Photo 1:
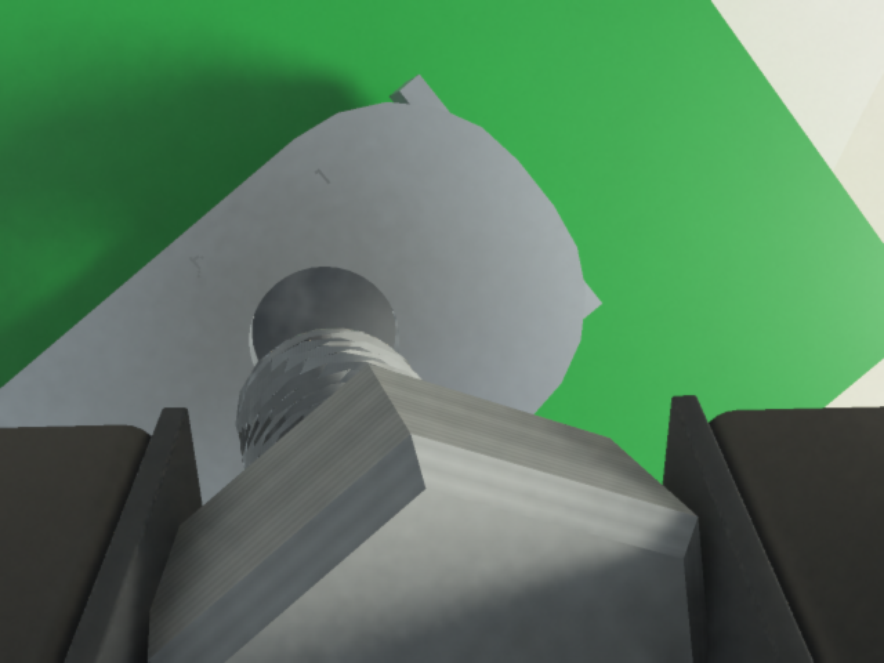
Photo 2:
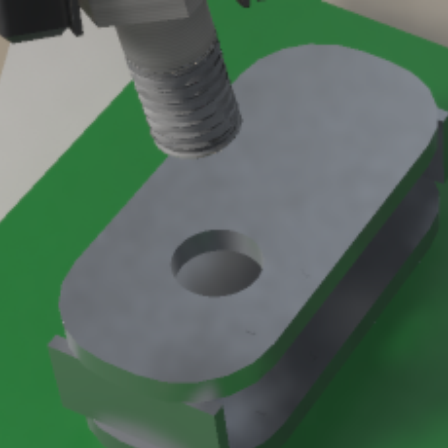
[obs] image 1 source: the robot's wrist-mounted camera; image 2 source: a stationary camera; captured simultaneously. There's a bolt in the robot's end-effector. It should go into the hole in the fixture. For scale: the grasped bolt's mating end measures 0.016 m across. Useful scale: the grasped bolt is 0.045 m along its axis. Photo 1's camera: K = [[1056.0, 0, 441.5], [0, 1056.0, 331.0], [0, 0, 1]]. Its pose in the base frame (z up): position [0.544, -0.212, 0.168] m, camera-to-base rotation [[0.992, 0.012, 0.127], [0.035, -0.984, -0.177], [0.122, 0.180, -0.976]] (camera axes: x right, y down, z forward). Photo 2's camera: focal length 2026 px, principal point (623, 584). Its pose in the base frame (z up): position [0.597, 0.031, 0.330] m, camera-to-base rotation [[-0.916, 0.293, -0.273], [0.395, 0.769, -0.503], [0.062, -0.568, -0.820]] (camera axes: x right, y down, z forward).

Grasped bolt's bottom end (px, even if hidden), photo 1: (330, 414)
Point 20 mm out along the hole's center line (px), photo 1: (327, 380)
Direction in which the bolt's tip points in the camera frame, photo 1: [-0.23, -0.25, 0.94]
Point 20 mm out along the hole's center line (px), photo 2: (206, 184)
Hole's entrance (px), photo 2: (217, 262)
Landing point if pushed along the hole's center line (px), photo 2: (217, 262)
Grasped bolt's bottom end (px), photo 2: (197, 130)
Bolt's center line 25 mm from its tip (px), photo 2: (160, 13)
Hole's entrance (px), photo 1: (325, 340)
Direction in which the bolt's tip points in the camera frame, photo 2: [0.07, 0.58, 0.81]
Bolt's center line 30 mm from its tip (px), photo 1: (401, 583)
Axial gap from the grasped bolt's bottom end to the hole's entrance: 33.0 mm
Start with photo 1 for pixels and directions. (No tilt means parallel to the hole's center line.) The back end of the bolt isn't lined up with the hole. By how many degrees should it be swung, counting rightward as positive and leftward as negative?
-6.6°
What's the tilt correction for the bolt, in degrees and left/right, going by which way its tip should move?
6.6° right
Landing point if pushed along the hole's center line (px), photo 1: (325, 340)
